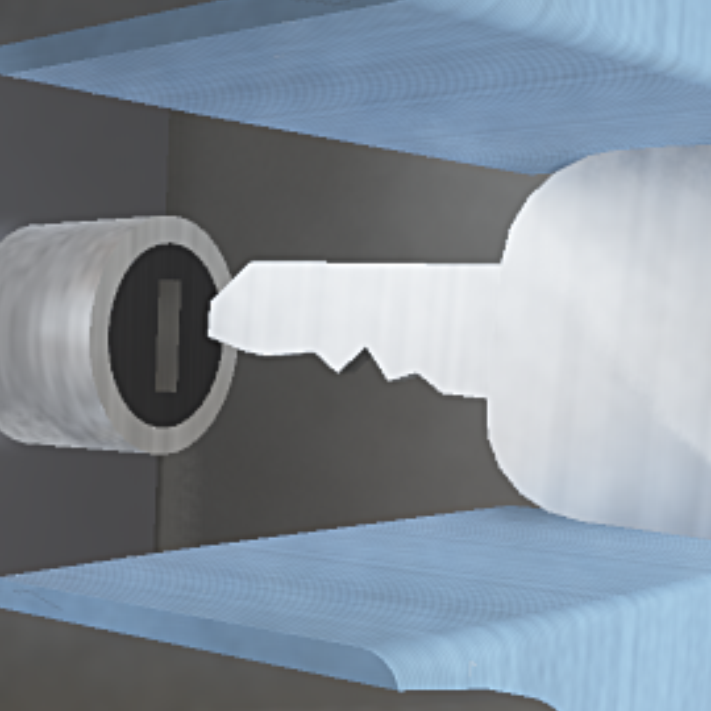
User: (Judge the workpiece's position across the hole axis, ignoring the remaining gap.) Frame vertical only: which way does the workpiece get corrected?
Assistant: Toward the bottom

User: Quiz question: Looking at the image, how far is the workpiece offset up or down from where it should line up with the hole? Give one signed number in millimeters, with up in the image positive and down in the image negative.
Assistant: +1.2 mm

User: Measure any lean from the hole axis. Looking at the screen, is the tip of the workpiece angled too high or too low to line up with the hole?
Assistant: Too high

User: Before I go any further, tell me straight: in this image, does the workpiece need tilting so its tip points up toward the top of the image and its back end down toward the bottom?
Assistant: No

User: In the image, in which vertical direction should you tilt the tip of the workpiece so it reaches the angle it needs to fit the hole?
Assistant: Down

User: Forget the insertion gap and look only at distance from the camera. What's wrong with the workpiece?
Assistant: Too close to the camera.

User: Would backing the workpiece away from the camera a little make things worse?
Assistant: No

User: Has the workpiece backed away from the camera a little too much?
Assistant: No
